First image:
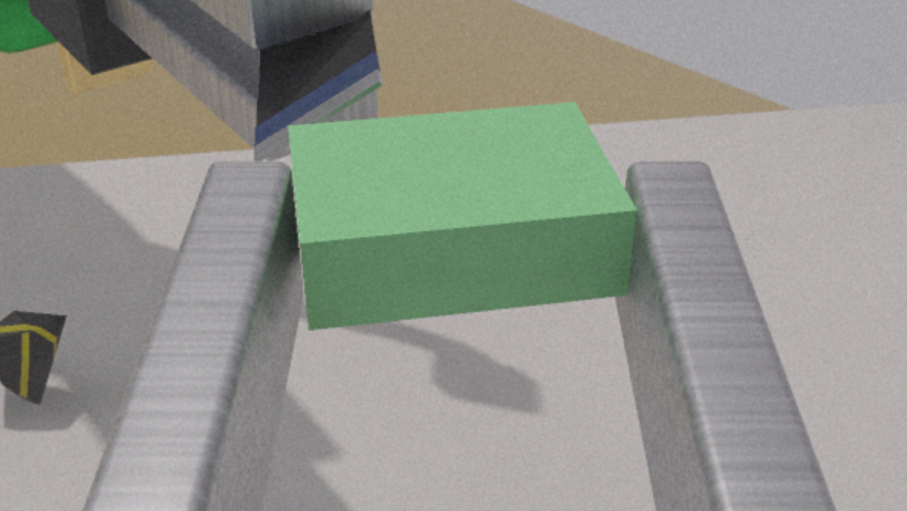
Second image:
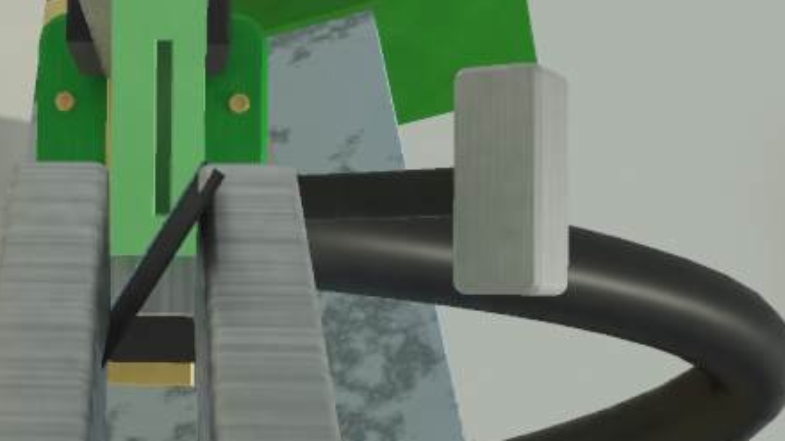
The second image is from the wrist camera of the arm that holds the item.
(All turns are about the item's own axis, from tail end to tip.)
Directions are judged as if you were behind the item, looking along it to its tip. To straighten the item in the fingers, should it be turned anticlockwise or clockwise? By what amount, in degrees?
32° anticlockwise
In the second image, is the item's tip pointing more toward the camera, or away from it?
Away
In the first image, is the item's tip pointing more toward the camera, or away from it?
Toward
